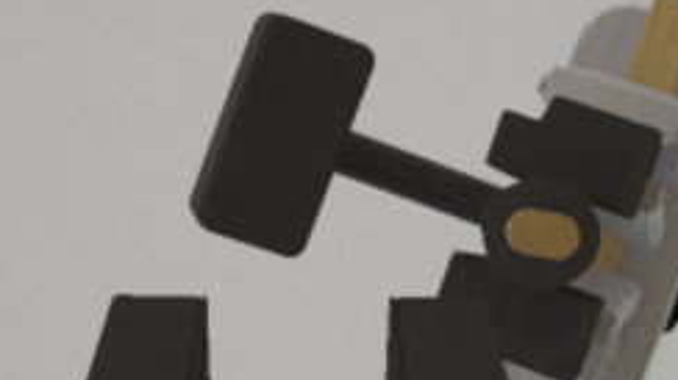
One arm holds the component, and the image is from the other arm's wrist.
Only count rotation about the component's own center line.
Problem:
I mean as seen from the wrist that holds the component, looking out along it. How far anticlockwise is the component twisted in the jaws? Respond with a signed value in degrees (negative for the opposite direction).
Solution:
-10
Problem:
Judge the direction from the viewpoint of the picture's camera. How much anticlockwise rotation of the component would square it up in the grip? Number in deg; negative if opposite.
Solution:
-10
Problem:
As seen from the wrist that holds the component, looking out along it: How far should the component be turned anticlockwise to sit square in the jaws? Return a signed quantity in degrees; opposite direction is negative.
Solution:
10
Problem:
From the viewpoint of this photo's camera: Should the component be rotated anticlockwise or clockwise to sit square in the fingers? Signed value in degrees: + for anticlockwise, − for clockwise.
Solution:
-10
